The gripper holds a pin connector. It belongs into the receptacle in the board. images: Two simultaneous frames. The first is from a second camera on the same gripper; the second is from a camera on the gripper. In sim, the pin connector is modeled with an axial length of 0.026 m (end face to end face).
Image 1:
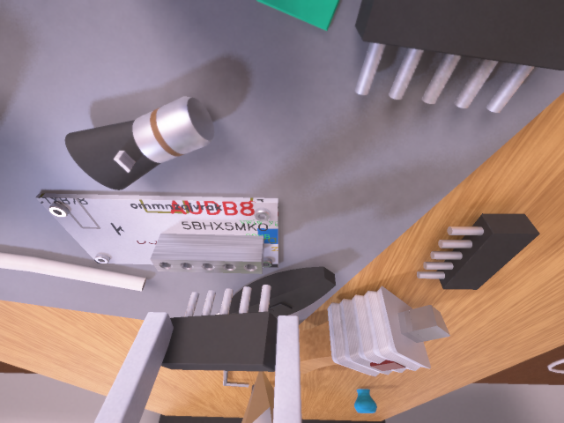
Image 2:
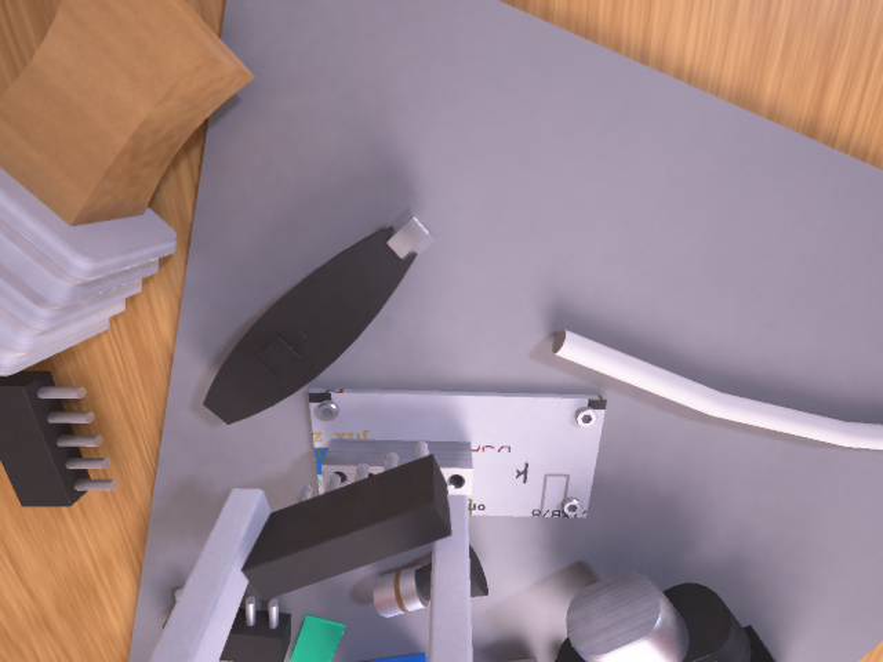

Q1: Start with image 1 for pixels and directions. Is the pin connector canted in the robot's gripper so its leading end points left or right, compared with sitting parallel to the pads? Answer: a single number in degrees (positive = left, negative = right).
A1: -4
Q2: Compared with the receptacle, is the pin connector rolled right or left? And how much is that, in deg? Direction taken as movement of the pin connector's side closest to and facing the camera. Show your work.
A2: Across its leading end, its midline runs from (192, 293) to (270, 286)
Matched to the receptacle, that would run from (184, 286) to (274, 294)
So it's rolled about 23° left
Answer: left, 23 degrees
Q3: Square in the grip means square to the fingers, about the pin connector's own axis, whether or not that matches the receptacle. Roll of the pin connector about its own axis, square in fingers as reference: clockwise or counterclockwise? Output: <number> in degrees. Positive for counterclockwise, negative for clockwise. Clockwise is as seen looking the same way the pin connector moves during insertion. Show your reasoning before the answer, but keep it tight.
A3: Across its leading end, its midline runs from (192, 293) to (270, 286)
Square in the fingers, that would run from (184, 286) to (274, 294)
So it's rolled about 23° counterclockwise
Answer: 23
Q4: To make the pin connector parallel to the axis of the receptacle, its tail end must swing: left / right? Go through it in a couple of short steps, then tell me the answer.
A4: Leading end at (229, 290)
20 mm back along its center line: (216, 346)
If it were straight, that would be at (220, 345)
The difference has a component of 3.2 px left
At about 3.0 px/mm, that's 3.2 / 3.0 = 1.1 mm
Its tail end leans asin(1.1 / 20) = 3° that way, so its leading end points right
Answer: right
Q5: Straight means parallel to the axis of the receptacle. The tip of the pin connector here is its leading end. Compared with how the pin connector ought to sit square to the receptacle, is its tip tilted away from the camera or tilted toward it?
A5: Toward it
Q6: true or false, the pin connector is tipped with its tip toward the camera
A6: true
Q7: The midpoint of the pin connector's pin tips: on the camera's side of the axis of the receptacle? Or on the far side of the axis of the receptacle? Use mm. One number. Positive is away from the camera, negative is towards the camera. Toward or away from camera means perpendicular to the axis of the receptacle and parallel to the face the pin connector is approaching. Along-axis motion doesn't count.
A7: 5.7
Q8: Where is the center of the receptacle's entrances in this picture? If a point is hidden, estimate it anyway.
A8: (207, 266)
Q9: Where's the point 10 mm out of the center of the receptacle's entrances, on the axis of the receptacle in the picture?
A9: (201, 291)
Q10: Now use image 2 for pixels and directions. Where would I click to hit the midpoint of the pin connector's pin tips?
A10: (363, 468)
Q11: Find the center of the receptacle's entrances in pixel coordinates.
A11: (397, 480)
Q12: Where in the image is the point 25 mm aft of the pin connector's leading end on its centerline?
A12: (347, 548)
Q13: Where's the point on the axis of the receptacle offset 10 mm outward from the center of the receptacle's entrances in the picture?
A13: (392, 507)
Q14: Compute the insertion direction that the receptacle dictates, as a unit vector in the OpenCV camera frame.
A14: [0.02, -0.36, 0.93]
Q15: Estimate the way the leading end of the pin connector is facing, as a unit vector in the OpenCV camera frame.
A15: [-0.04, -0.33, 0.94]
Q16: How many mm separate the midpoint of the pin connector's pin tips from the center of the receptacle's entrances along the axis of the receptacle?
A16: 5.3 mm
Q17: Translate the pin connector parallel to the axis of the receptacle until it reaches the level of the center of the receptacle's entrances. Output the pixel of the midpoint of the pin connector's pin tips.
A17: (367, 454)
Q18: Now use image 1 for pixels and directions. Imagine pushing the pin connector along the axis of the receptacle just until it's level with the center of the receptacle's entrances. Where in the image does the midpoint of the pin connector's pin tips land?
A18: (231, 277)
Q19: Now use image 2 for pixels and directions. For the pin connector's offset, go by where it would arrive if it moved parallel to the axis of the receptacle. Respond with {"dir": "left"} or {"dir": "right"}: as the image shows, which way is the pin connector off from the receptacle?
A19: {"dir": "left"}
